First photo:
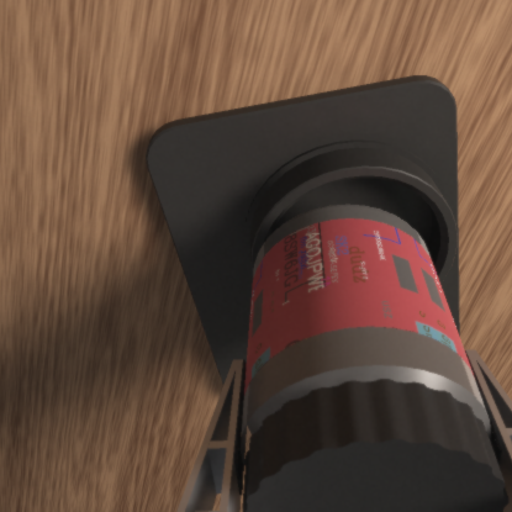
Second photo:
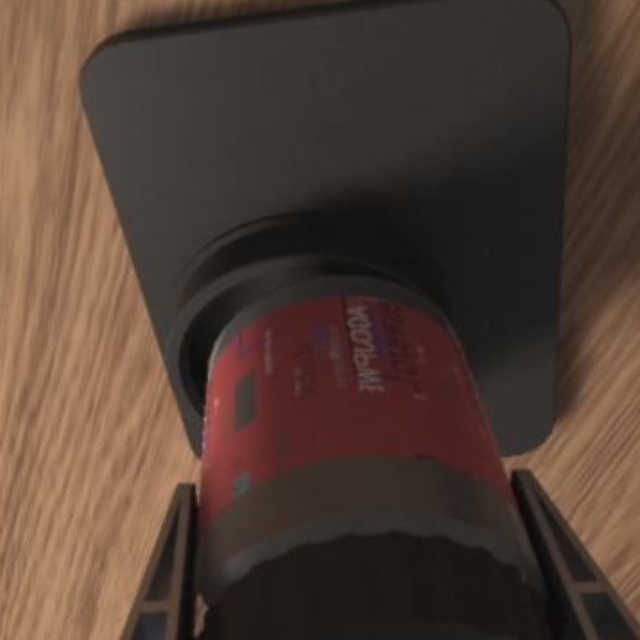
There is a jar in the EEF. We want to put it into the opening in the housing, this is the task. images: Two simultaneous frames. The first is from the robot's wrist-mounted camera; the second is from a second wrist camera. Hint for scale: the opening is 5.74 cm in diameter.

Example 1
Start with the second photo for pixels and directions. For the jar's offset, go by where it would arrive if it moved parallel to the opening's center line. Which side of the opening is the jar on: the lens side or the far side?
the lens side

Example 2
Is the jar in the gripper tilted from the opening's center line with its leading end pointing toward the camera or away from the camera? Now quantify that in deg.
Away, 1°
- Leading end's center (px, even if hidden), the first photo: (341, 272)
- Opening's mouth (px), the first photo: (356, 257)
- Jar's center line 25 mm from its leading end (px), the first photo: (350, 335)
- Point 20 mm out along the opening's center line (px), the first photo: (369, 303)
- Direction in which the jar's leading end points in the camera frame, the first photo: [-0.03, -0.48, 0.87]
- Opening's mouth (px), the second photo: (311, 373)
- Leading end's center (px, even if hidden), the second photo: (334, 370)
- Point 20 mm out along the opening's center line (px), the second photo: (311, 446)
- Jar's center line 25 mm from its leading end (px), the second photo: (347, 463)
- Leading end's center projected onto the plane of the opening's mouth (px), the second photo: (334, 362)
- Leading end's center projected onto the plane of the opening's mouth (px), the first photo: (340, 267)
